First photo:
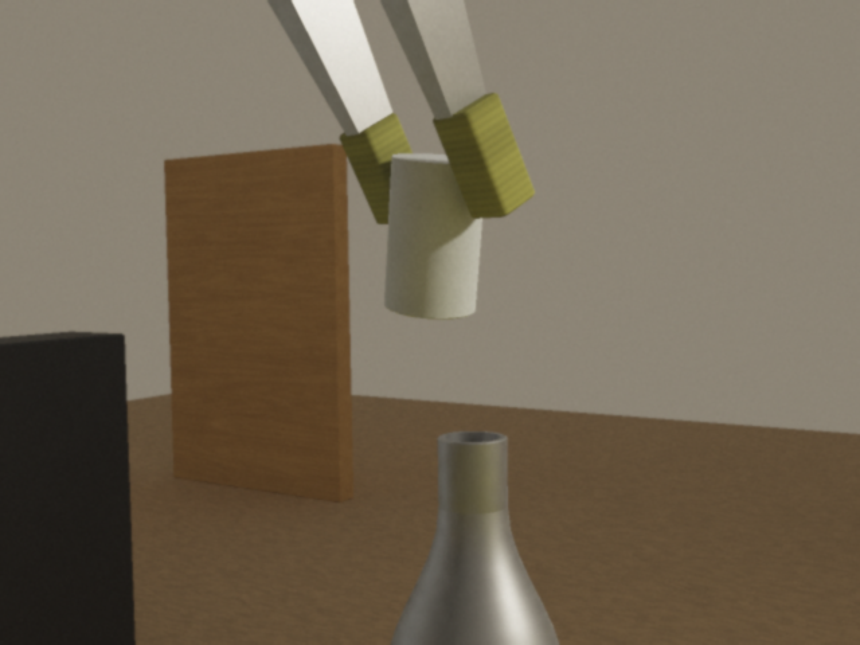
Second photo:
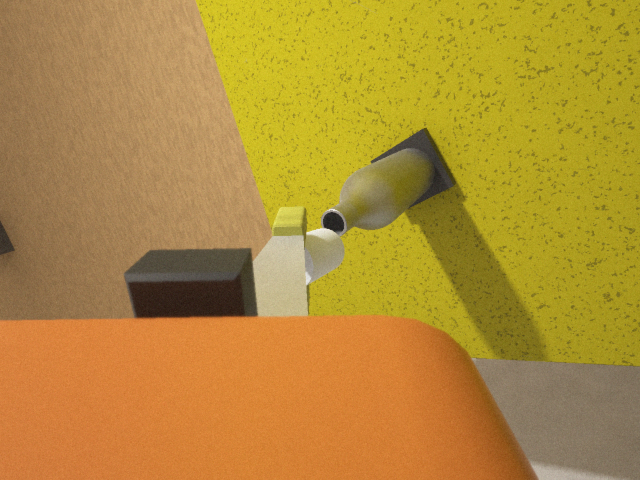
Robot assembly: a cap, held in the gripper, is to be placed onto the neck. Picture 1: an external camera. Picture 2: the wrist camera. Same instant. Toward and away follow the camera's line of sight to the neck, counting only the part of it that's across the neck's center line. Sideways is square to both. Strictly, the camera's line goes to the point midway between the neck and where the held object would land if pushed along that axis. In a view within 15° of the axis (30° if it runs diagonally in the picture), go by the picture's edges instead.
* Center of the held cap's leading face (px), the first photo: [429, 307]
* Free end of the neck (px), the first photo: [472, 436]
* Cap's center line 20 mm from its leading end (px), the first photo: [435, 210]
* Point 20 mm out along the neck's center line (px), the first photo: [471, 341]
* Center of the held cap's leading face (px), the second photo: [324, 249]
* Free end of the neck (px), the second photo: [333, 223]
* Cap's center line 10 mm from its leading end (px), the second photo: [314, 254]
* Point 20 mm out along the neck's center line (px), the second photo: [313, 236]
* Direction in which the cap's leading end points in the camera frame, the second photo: [0.42, -0.16, 0.89]
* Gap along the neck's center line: 27.5 mm
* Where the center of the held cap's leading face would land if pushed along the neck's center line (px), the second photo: [351, 229]
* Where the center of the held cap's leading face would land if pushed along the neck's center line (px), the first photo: [431, 441]

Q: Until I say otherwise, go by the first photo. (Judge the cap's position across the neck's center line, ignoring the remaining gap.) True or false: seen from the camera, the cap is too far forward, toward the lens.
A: True

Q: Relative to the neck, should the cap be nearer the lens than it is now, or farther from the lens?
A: Farther

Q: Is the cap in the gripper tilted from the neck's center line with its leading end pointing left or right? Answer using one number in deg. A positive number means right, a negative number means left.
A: -5

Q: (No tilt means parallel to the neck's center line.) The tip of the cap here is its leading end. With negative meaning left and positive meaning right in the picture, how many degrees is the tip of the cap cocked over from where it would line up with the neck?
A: -5°

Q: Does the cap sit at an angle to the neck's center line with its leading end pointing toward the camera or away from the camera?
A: Away

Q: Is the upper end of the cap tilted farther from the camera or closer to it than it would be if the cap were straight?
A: closer

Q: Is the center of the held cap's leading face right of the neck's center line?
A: No

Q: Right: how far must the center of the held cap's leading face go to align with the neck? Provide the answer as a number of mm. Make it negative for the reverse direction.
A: 8.5
